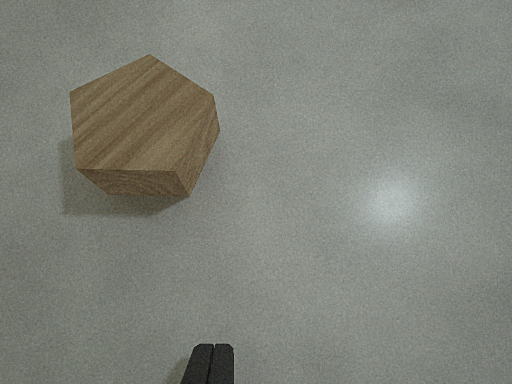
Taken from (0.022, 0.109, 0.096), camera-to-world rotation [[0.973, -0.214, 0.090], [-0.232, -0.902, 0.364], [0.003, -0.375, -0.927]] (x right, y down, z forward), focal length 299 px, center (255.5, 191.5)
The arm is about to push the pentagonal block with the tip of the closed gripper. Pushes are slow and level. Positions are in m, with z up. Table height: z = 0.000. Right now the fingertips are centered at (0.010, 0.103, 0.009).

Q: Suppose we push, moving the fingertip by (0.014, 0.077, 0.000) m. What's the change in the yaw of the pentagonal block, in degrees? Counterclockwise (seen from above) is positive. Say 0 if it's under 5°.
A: 17
